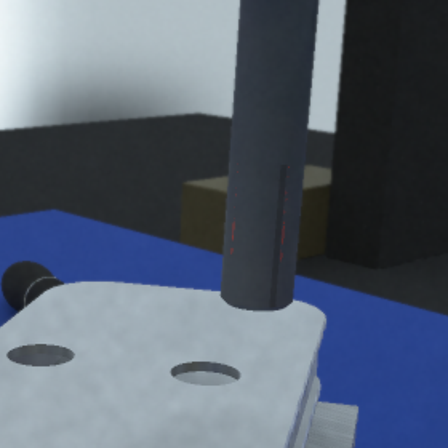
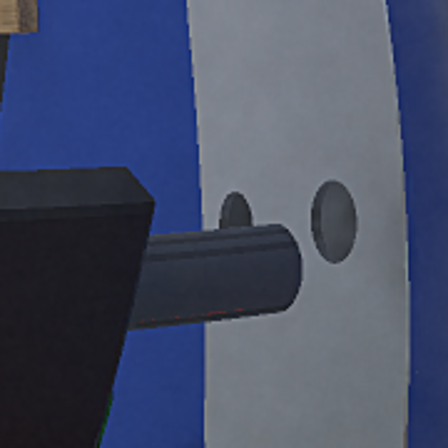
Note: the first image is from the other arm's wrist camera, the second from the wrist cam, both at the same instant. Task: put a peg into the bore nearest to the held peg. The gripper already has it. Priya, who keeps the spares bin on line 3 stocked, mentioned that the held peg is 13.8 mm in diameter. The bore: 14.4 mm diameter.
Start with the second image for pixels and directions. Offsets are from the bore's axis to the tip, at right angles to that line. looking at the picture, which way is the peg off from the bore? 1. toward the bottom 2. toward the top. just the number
1
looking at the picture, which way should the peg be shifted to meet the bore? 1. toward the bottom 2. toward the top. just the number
2
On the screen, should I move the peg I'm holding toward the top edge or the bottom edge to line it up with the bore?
top
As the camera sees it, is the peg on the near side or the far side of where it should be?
the near side
